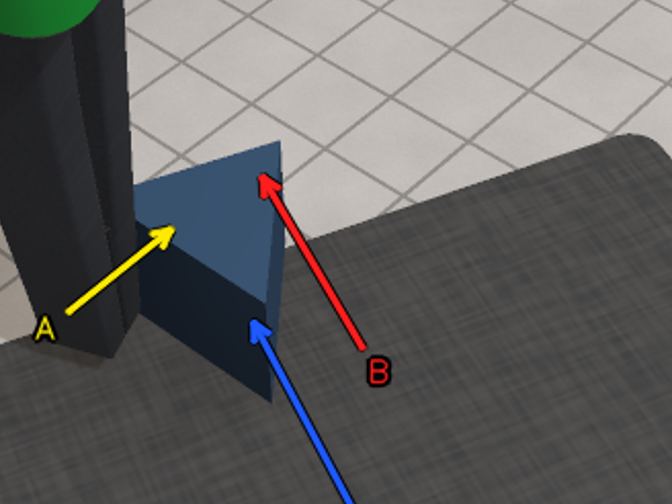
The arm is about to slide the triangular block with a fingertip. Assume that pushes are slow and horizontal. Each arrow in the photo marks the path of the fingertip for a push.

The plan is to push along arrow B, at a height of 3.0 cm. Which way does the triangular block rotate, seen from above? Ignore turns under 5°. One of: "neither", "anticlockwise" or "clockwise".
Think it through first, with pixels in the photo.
The push goes from (362, 347) to (263, 177).
In the photo, it goes mostly up.
The center of mass is at (219, 263). Projected to the push's height, it's at (216, 234).
The push's line passes right of the center of mass.
Pushing up, right of the center of mass, turns it counterclockwise.
Answer: anticlockwise
